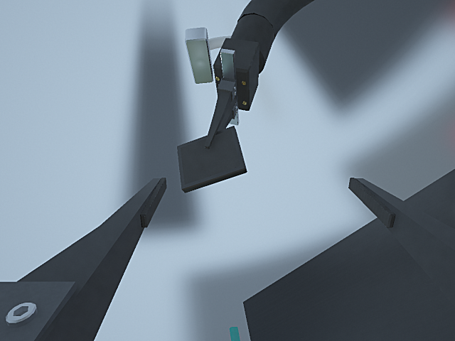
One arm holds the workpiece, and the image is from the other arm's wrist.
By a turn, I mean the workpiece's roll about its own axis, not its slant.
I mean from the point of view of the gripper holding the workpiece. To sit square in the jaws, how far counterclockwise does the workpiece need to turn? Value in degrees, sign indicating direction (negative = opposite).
13
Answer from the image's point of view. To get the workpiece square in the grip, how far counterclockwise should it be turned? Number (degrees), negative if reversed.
-13
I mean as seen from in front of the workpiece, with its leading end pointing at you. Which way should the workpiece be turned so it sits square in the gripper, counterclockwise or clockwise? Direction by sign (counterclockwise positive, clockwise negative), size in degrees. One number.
-13
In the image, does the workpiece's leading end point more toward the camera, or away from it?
Toward
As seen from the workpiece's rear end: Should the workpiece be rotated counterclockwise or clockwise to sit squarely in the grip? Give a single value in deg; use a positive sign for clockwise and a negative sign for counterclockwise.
-13
